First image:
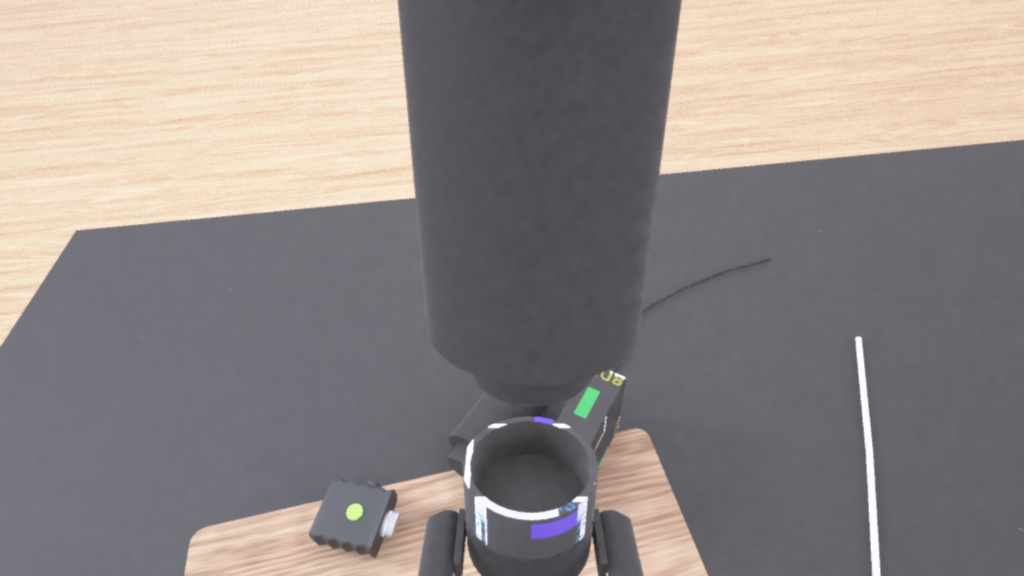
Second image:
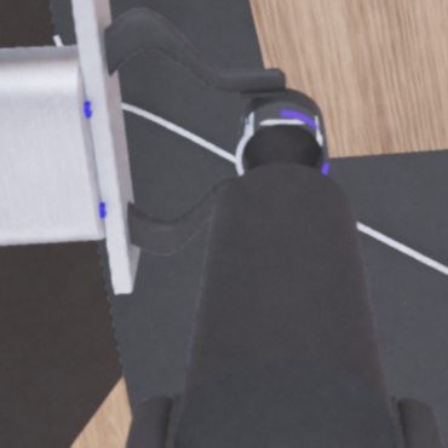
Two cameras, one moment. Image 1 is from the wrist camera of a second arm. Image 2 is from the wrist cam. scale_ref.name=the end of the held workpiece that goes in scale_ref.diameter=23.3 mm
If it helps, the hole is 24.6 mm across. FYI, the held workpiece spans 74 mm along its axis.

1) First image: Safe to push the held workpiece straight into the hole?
Yes. It's lined up and straight, so guide it straight in.
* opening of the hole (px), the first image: [530, 462]
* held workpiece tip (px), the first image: [531, 366]
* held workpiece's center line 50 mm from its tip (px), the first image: [537, 78]
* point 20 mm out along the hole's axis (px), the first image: [531, 385]
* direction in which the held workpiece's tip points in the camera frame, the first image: [0.00, 0.87, 0.49]
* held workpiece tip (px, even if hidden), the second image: [283, 205]
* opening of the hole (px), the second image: [282, 160]
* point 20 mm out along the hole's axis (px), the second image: [282, 196]
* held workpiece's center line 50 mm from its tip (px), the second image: [284, 341]
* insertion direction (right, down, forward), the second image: [-0.01, -0.40, 0.92]
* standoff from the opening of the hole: 25 mm
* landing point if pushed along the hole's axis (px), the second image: [282, 160]
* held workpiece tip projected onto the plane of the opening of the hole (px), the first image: [530, 462]
